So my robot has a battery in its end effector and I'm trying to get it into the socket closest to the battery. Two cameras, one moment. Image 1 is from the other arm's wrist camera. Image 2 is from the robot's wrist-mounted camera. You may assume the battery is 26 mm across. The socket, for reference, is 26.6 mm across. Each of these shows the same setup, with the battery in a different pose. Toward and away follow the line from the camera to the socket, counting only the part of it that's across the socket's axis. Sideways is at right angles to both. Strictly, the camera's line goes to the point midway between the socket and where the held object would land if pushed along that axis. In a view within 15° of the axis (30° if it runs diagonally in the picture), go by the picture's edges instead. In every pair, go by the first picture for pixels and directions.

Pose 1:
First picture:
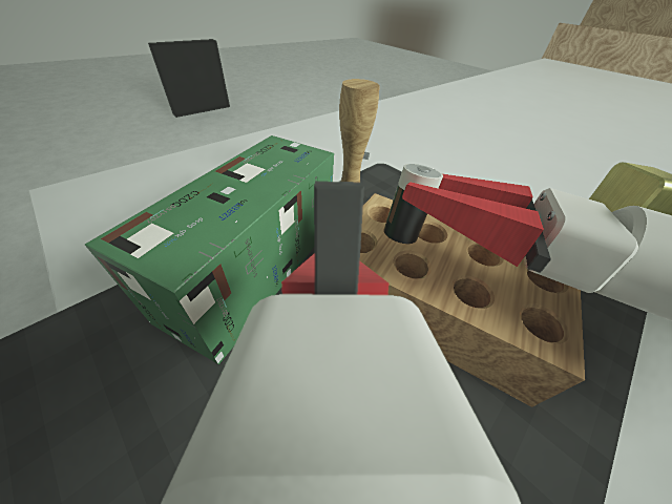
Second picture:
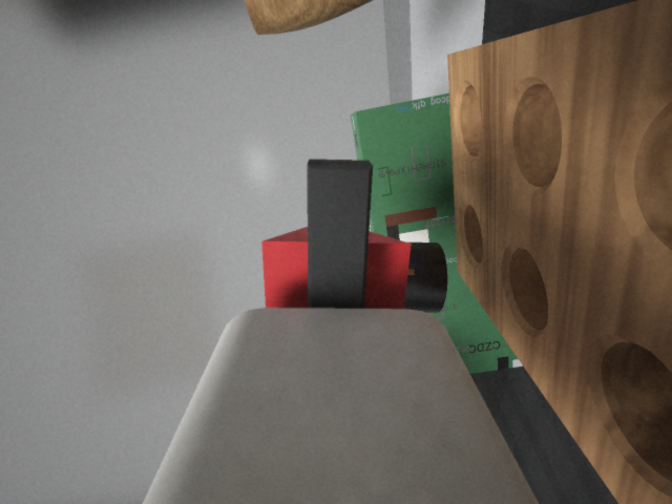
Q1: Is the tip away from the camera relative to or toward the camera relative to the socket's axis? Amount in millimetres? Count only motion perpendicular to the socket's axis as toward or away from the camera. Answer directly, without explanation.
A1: 2 mm away
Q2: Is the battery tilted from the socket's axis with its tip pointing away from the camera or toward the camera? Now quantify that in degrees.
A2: 11.6 deg toward
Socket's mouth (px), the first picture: [412, 263]
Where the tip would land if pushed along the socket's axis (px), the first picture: [393, 255]
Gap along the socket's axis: 23 mm

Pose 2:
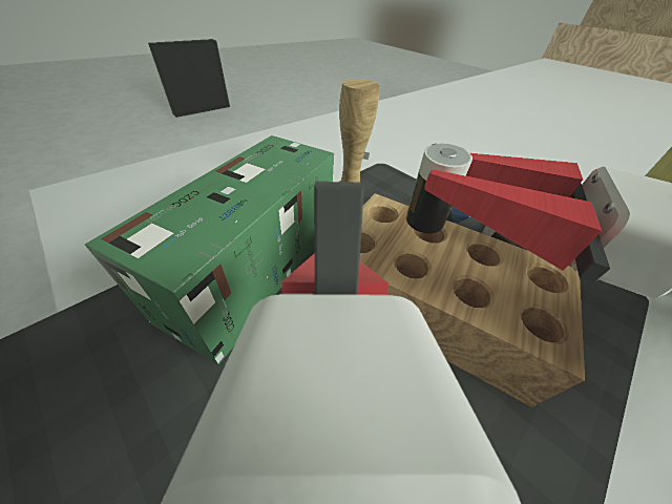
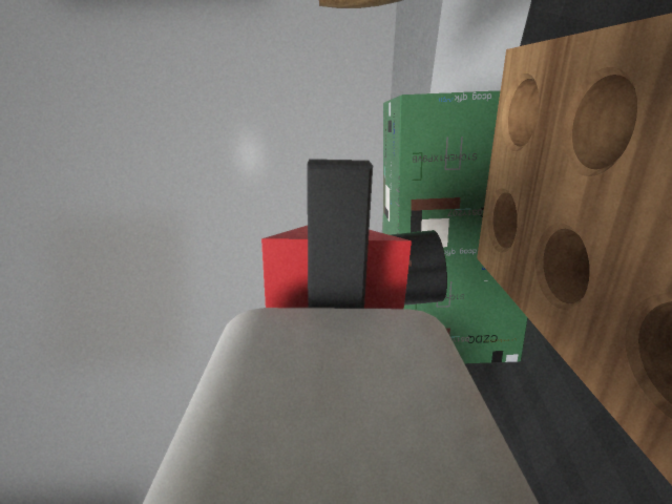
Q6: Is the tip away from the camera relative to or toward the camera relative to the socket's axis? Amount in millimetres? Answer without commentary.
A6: 1 mm away
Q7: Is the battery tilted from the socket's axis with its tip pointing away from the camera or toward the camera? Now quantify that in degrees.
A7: 3.9 deg away
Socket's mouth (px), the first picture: [412, 263]
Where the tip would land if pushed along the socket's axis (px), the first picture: [409, 261]
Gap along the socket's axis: 43 mm
